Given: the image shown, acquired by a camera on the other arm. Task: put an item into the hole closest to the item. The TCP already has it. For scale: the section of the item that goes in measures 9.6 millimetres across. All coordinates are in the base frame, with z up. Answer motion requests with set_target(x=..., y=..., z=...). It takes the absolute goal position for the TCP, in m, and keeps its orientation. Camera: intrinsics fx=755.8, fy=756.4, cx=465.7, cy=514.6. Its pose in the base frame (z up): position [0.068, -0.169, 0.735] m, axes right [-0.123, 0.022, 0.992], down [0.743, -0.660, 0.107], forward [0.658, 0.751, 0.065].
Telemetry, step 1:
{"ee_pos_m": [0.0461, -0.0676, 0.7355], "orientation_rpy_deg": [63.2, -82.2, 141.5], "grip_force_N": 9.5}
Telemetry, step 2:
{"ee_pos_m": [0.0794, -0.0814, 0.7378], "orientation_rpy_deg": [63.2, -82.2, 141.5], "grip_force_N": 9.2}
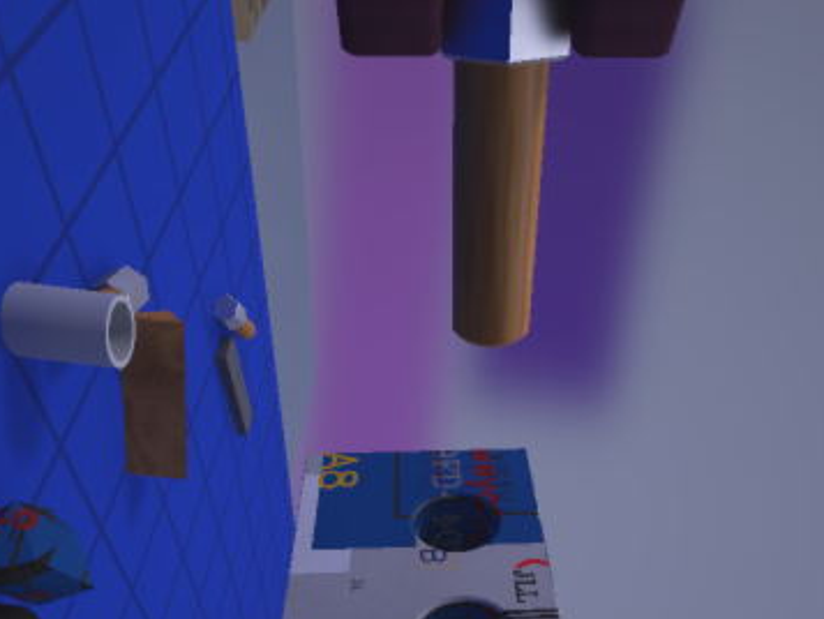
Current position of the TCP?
[0.0794, -0.0814, 0.7378]

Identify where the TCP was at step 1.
[0.0461, -0.0676, 0.7355]
